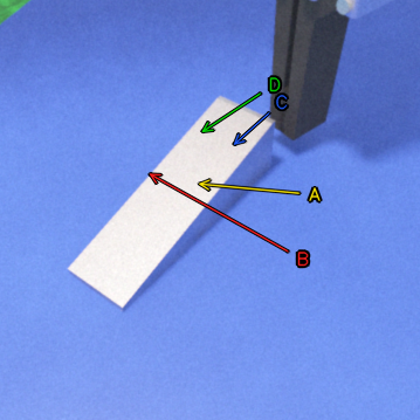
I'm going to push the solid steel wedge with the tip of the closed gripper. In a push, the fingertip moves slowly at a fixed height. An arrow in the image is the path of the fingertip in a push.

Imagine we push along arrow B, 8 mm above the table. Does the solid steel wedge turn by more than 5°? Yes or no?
Yes
